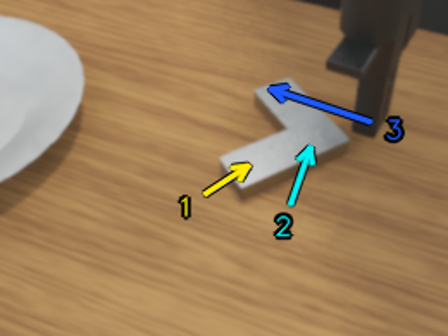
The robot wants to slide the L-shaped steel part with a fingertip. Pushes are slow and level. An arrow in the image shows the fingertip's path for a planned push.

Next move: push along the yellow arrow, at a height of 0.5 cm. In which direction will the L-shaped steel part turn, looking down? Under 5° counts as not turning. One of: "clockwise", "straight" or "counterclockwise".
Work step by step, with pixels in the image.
The push goes from (205, 193) to (248, 166).
In the image, it goes mostly right.
The center of mass is at (286, 137).
The push's line passes through the center of mass.
Pushing right, through the center of mass, slides it with almost no turn.
Answer: straight
